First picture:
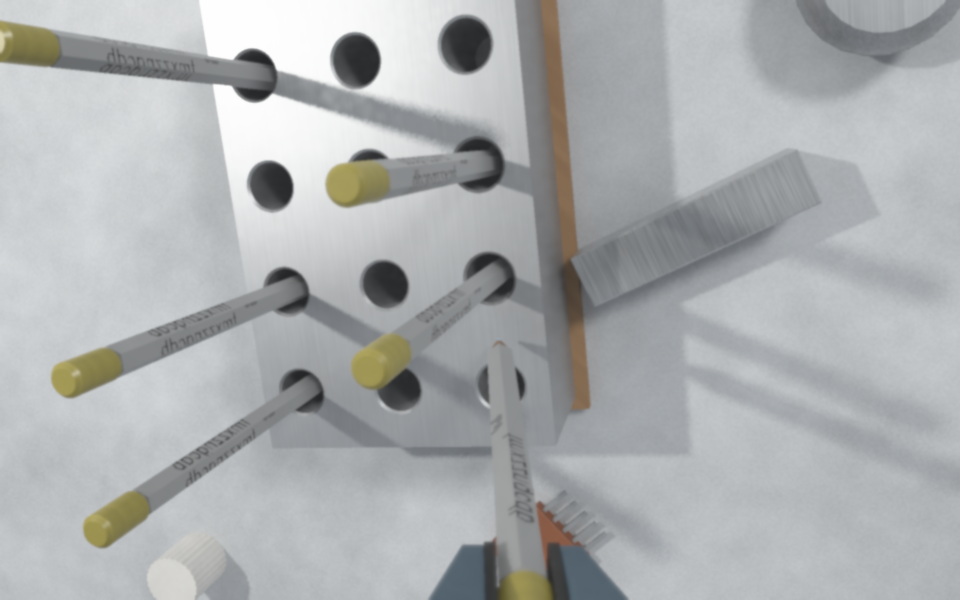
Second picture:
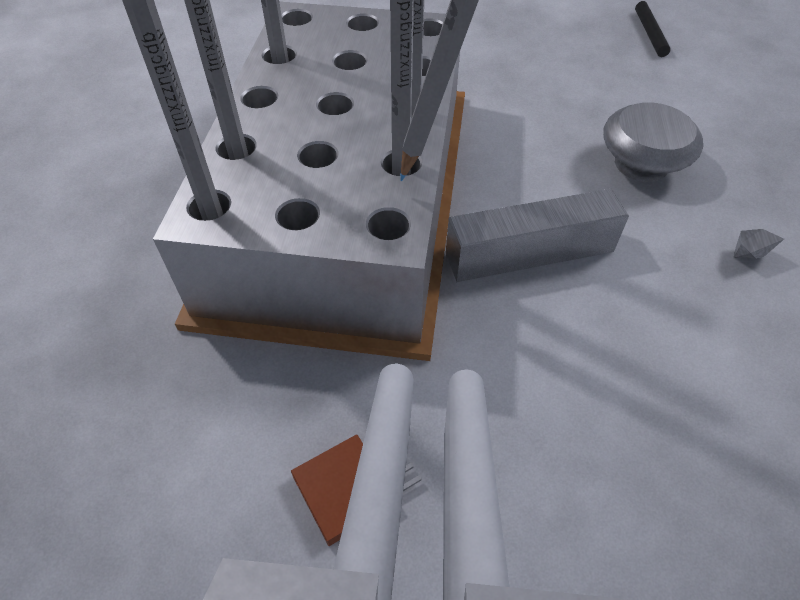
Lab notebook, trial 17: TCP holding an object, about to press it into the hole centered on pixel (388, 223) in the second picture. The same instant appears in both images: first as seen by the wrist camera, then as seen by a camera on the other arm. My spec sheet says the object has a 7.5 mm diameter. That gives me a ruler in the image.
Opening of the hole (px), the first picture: [500, 386]
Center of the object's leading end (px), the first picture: [498, 339]
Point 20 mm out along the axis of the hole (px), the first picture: [484, 409]
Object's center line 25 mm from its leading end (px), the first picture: [501, 368]
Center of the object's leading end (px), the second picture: [401, 180]
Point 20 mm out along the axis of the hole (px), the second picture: [387, 179]
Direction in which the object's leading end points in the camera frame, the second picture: [-0.23, 0.51, 0.83]
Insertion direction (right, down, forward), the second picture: [0.00, 0.60, 0.80]
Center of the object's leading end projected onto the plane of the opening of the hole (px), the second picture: [401, 192]
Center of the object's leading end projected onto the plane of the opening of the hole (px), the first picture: [503, 334]
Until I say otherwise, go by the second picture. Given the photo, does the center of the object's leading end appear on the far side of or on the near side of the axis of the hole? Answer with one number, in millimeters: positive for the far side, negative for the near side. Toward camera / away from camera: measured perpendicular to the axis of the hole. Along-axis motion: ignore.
15
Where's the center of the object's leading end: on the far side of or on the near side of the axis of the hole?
Far side
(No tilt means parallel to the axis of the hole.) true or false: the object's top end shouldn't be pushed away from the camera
false
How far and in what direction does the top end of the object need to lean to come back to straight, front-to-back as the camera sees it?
6° away from the camera
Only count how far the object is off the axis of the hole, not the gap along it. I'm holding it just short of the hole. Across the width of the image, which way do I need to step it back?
To the left.
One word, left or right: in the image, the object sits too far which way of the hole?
right
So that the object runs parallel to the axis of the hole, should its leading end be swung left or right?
Right
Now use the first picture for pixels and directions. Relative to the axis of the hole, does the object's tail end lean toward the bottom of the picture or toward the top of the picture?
Down
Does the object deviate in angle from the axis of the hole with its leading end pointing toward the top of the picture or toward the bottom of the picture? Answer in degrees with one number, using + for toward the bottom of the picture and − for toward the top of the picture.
-2
